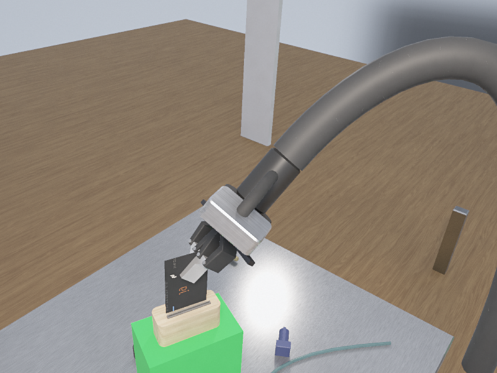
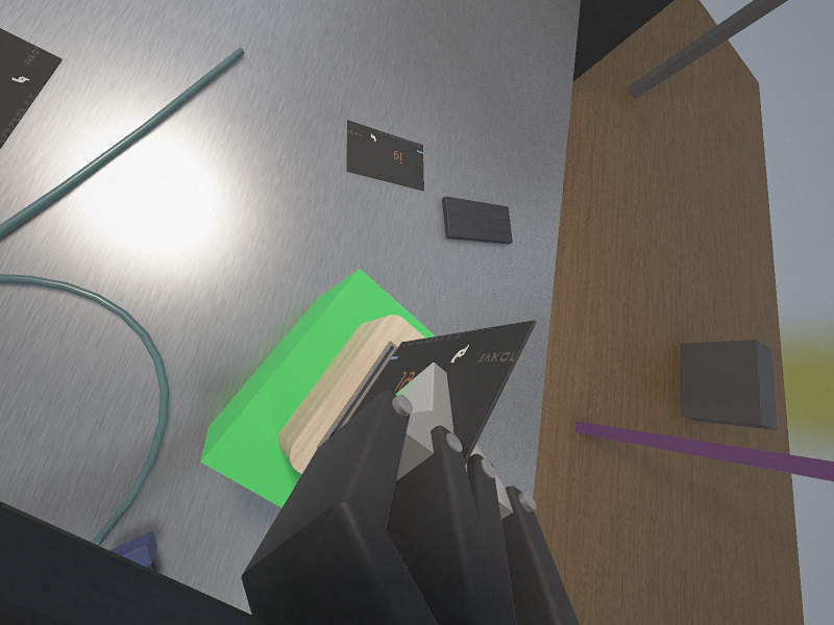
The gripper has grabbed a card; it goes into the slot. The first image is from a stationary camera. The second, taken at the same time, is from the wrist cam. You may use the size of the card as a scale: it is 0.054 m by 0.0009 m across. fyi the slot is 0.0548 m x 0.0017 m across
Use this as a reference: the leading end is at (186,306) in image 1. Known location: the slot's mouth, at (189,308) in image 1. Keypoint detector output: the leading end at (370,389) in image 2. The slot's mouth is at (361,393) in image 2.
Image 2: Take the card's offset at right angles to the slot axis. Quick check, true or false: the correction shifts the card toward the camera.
True
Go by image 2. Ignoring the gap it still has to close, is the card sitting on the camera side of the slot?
No
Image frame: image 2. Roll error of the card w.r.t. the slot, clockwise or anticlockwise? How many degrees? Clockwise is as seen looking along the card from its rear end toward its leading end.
0°
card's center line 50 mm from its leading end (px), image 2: (421,397)
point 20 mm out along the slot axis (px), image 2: (377,396)
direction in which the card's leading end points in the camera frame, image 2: [-0.45, 0.14, 0.88]
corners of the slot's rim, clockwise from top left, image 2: (390,346), (393,348), (326,447), (323,445)
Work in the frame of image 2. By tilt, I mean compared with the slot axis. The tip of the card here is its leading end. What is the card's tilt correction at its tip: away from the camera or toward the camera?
The tip needs 2° toward the camera.
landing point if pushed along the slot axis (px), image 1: (186,309)
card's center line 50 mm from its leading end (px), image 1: (186,277)
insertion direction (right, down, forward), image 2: [-0.49, 0.13, 0.86]
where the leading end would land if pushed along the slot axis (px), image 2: (366,388)
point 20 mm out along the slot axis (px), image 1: (188,297)
